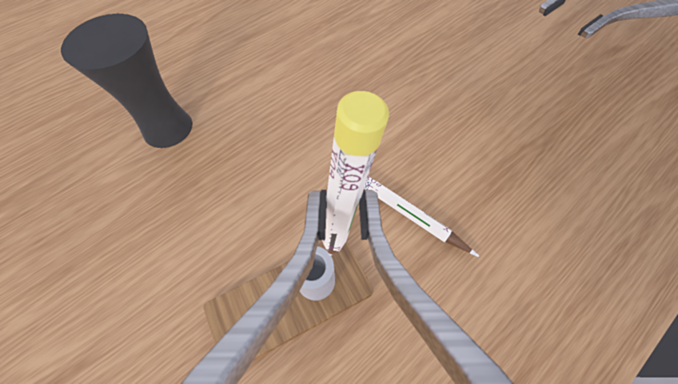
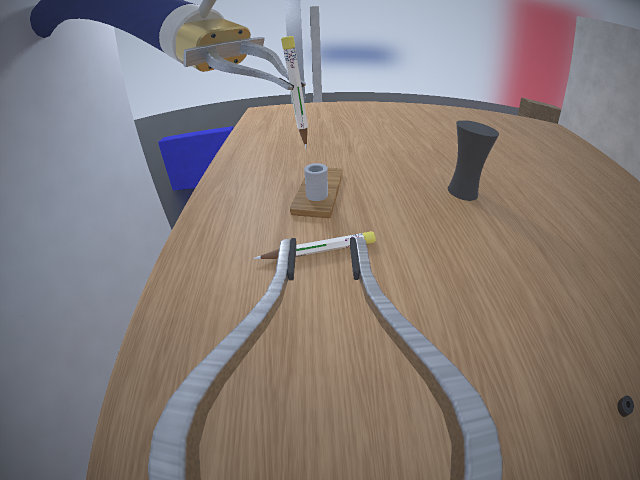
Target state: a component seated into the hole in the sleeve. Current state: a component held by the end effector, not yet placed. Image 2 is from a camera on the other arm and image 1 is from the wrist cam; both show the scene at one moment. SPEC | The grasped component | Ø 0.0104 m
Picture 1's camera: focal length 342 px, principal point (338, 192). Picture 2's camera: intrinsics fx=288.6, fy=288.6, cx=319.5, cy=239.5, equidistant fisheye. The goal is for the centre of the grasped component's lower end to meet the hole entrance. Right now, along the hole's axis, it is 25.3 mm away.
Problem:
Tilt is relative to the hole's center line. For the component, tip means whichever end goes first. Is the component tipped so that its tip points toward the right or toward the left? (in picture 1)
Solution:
Its tip points toward the left.
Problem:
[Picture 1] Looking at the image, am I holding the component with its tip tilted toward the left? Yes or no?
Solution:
Yes
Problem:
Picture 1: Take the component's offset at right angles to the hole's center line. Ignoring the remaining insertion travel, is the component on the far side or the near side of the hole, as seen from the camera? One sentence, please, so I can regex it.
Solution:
It is on the near side.
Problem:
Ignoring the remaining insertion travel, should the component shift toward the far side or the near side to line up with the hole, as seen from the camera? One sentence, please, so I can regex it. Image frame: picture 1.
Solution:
It should shift toward the far side.
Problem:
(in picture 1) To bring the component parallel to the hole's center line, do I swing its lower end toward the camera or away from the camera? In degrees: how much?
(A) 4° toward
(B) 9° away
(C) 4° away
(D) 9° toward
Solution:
A
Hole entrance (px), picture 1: (311, 266)
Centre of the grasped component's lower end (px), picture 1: (330, 254)
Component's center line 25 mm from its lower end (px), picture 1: (334, 238)
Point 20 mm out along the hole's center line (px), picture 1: (308, 255)
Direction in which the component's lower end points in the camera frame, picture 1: [-0.08, 0.43, 0.90]
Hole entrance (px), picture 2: (315, 168)
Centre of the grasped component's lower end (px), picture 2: (306, 148)
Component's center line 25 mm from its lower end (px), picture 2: (302, 124)
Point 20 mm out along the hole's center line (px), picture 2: (315, 150)
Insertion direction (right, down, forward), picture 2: [0.03, 0.76, 0.65]
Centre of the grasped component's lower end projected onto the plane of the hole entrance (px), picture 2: (307, 172)
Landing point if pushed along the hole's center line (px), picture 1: (332, 269)
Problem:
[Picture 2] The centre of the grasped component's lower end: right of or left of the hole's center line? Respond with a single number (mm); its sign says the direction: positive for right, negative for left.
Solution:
-8
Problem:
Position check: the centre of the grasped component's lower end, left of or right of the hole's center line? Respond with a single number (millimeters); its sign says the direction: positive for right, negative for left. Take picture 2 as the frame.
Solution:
-8
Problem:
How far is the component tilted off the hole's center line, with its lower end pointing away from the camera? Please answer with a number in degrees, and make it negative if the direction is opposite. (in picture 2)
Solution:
3
